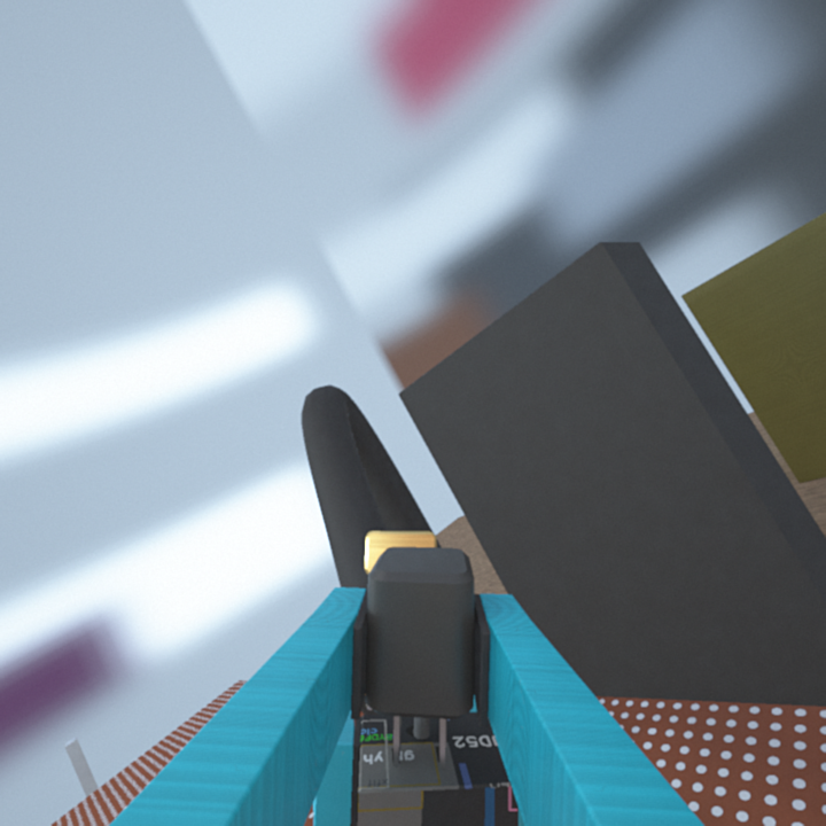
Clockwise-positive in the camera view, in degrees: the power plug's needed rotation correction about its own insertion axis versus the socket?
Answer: -9°
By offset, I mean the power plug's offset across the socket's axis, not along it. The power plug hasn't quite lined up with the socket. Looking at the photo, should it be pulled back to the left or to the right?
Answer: It should be pulled back to the left.
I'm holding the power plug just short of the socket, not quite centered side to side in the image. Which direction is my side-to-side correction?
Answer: Leftward.
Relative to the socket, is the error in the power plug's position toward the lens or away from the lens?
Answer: Toward the lens
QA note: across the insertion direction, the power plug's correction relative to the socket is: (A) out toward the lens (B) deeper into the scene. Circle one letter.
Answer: B
